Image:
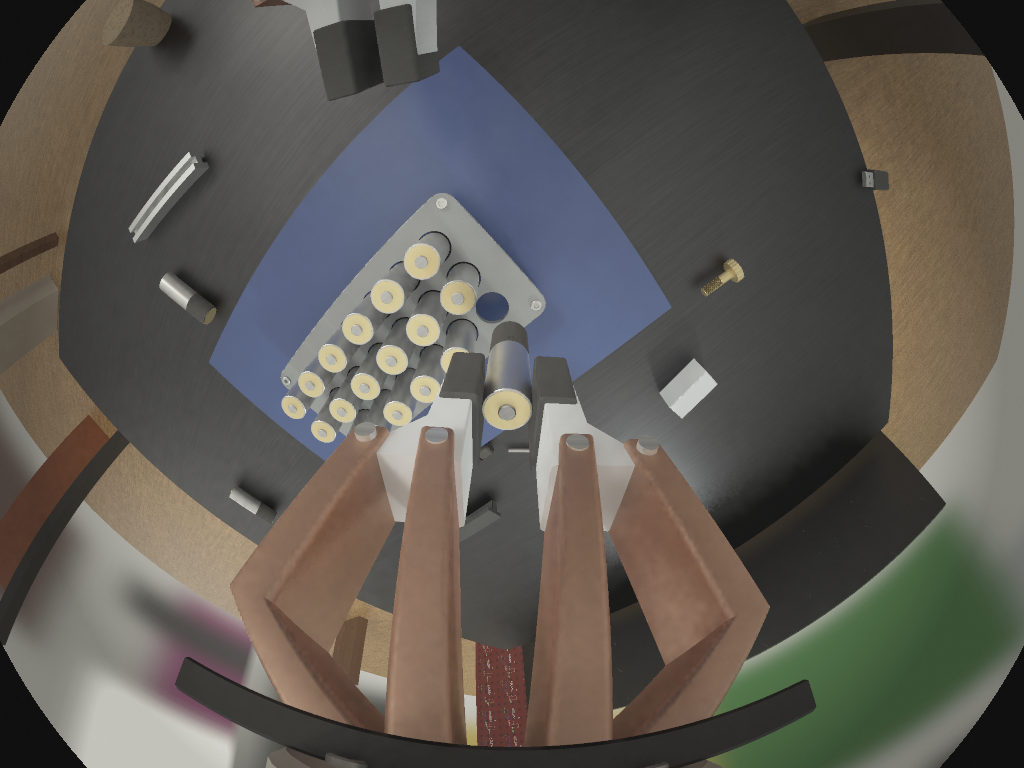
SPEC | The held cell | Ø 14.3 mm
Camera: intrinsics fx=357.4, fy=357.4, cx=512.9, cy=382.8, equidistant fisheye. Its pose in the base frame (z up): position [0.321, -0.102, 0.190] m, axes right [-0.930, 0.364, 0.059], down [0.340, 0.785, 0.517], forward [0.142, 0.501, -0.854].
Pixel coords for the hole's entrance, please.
(492, 308)
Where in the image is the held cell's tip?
(509, 337)
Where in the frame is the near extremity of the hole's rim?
(490, 292)
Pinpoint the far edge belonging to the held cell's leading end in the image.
(510, 353)
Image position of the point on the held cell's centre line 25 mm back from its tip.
(508, 367)
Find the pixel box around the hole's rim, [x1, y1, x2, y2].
[475, 292, 508, 323]
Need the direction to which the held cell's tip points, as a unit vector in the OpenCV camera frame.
[0.01, -0.52, 0.85]
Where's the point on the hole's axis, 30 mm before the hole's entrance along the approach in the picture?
(492, 332)
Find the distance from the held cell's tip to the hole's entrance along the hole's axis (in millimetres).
32
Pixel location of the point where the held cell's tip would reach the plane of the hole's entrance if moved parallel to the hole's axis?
(506, 310)
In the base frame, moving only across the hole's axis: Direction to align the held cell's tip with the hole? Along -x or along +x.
+x
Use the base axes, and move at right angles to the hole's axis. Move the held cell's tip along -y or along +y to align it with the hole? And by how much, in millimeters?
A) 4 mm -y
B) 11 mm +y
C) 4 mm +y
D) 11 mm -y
A
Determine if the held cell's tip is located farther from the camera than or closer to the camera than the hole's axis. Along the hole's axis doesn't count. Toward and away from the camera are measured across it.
Farther
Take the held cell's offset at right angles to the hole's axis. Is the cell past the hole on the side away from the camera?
Yes
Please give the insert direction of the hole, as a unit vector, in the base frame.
[0.00, 0.00, -1.00]
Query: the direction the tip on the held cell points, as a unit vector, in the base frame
[-0.06, 0.02, -1.00]
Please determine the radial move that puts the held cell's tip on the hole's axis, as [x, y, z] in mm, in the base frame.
[5.8, -3.8, 0.0]
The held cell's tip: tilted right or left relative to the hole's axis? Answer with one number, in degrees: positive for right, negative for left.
4
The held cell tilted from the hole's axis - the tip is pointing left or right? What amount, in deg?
4 degrees right
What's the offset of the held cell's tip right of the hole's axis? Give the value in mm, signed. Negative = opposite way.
7
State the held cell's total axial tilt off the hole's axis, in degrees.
4
